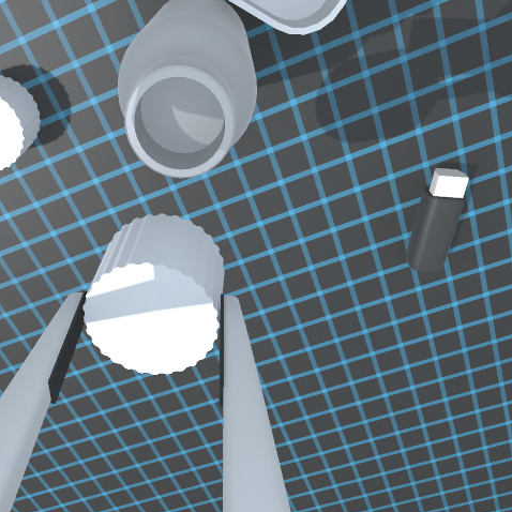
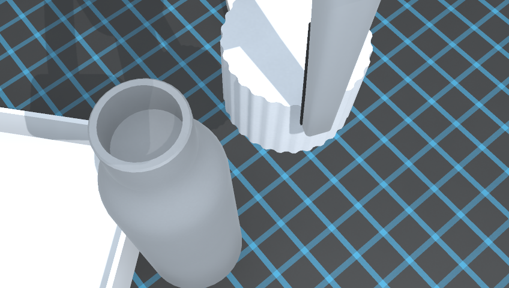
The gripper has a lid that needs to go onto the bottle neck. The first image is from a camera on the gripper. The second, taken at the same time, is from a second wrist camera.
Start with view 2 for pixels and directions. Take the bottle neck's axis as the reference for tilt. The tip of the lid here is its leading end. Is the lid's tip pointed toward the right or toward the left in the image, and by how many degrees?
Toward the left, 3°

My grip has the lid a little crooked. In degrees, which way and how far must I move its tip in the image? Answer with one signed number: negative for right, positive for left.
-3°

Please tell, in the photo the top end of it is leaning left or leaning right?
right

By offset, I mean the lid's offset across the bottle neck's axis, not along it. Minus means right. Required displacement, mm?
43 mm

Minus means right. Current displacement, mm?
-43 mm

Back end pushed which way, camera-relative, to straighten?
Away from the camera.

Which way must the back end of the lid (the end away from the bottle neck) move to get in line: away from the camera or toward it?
Away from the camera
